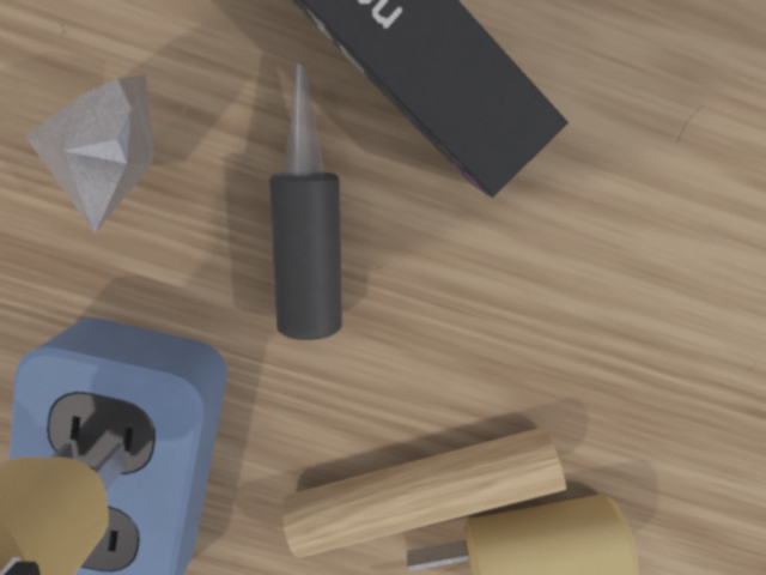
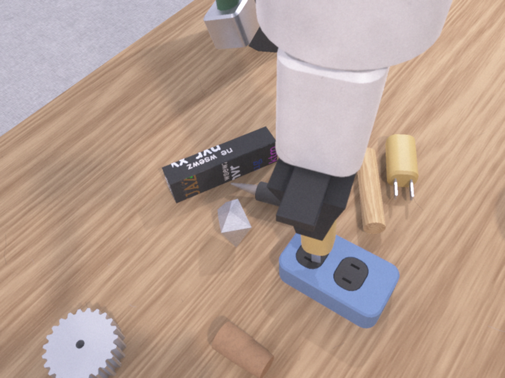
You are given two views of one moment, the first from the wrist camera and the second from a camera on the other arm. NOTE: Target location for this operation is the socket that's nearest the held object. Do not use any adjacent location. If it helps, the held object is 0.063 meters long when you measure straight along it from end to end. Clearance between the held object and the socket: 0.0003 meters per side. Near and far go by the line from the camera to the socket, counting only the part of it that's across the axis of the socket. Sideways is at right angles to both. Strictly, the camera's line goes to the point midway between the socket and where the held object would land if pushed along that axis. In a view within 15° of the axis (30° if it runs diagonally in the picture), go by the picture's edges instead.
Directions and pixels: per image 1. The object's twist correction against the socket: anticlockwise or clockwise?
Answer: The twist correction is clockwise.

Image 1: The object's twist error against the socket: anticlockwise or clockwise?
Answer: The twist error is anticlockwise.

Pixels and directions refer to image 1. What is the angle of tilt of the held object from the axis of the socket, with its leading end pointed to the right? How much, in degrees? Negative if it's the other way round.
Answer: 2

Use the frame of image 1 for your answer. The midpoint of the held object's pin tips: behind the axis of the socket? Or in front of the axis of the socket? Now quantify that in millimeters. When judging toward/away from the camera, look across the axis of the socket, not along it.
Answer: 3.8 mm behind

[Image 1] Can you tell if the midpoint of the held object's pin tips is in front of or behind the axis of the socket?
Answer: behind

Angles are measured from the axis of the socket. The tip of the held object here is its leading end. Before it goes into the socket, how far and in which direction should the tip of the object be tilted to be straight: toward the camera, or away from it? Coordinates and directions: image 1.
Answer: 3° toward the camera

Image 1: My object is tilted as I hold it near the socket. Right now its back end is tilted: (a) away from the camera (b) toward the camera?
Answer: b
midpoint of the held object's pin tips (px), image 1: [96, 454]
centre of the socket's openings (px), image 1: [101, 434]
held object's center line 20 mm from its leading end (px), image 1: [49, 503]
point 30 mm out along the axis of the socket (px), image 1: [25, 516]
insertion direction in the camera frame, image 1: [0.00, -0.28, 0.96]
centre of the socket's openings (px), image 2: [312, 252]
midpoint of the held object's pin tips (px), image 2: [318, 253]
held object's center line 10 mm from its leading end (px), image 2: [318, 246]
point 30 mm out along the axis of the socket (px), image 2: [314, 231]
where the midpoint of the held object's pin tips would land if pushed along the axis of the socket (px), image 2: [318, 255]
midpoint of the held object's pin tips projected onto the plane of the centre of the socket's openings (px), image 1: [100, 449]
